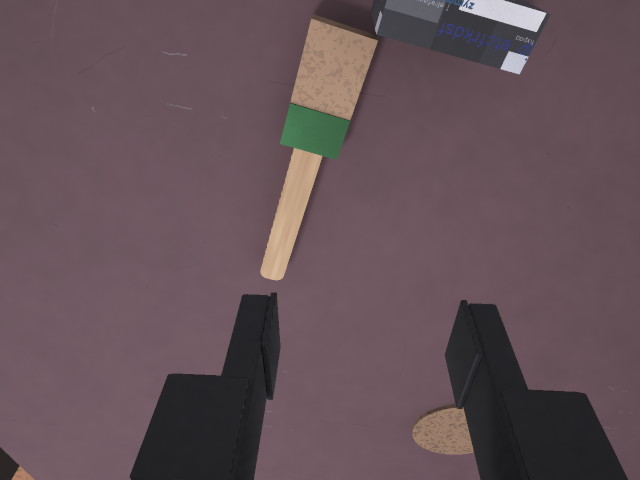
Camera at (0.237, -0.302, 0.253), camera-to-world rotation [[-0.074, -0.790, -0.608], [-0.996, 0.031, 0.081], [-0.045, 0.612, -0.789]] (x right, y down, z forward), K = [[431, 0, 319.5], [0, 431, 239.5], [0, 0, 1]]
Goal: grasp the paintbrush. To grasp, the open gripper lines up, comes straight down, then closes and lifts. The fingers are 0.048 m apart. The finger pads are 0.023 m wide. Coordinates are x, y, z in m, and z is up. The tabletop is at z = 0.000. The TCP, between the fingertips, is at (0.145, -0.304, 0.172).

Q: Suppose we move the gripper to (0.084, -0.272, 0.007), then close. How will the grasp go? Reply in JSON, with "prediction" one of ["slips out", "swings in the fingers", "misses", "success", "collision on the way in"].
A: {"prediction": "success"}
